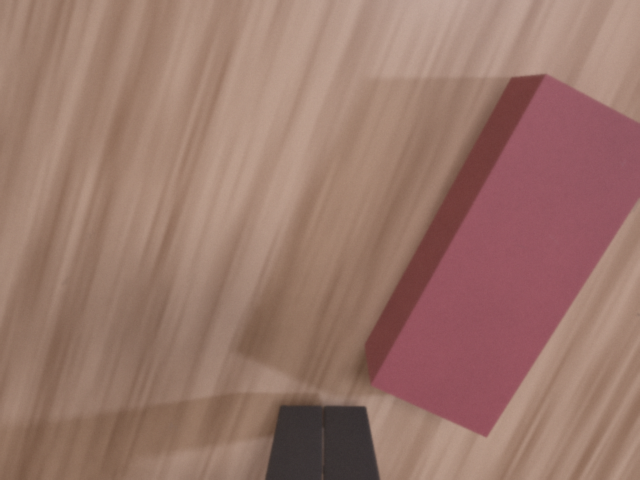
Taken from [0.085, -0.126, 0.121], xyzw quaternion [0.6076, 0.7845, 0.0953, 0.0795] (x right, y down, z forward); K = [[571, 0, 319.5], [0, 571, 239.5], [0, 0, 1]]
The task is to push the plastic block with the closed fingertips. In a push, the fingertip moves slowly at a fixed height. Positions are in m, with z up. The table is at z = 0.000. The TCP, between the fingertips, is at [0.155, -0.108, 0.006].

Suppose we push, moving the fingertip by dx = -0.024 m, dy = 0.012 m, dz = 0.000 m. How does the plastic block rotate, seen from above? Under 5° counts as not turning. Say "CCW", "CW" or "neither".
neither
